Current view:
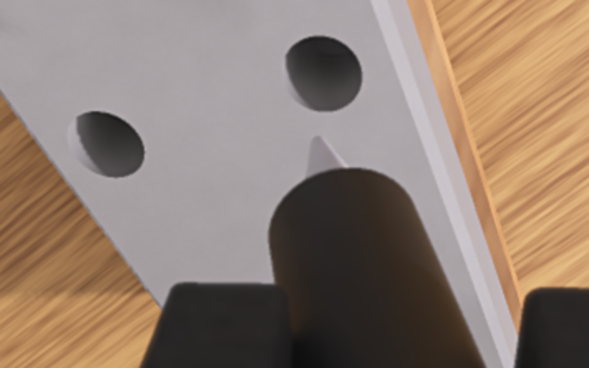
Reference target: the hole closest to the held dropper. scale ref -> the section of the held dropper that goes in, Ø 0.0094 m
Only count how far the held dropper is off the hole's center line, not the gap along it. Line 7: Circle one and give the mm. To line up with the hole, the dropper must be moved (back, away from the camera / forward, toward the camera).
Forward, toward the camera, 1.8 mm
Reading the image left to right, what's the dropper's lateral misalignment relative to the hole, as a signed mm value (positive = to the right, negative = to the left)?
+1.2 mm
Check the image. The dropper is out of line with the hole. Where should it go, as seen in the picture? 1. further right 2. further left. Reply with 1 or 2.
2
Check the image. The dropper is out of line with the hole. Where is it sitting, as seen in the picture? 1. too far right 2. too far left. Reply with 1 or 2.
1
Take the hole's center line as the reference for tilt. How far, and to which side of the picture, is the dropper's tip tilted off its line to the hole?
12° to the left
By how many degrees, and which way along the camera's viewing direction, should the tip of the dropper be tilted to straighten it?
5° toward the camera
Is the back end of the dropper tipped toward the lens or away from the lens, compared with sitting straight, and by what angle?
Toward the lens, 5°
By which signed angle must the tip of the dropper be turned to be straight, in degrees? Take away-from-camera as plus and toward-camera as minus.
-5°
